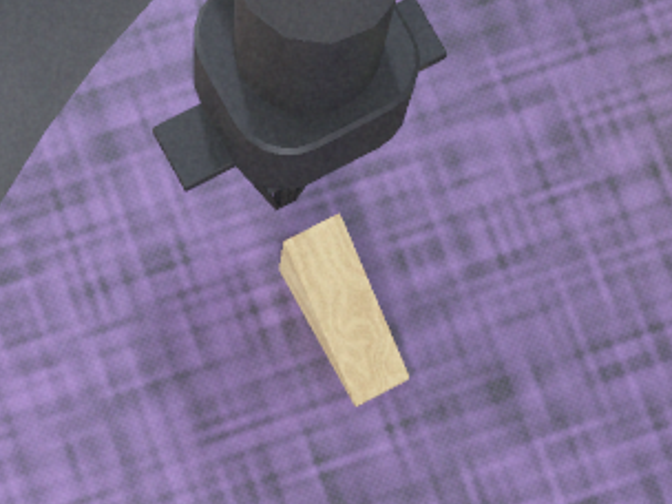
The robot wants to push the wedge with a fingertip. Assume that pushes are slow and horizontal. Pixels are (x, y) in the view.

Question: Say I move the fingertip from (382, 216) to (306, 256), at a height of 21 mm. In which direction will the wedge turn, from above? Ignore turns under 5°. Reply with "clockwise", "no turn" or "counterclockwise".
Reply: counterclockwise
